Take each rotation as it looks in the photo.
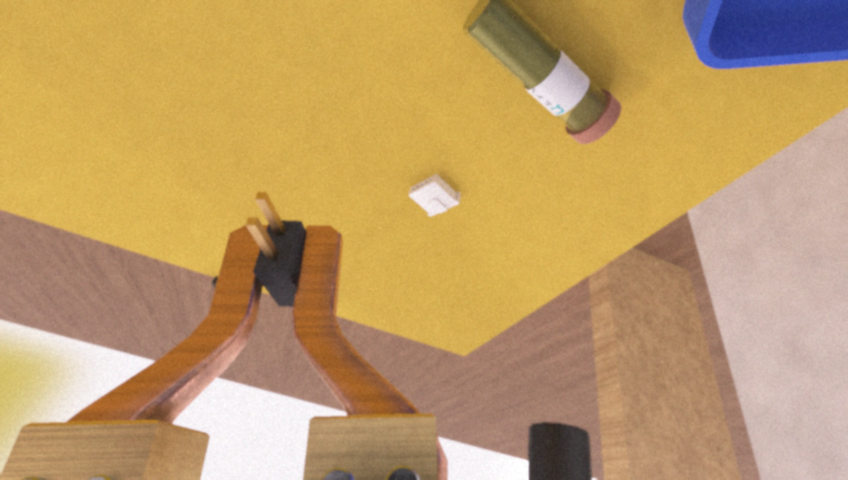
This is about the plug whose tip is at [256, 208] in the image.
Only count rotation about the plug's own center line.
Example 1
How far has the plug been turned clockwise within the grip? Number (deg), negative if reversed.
5
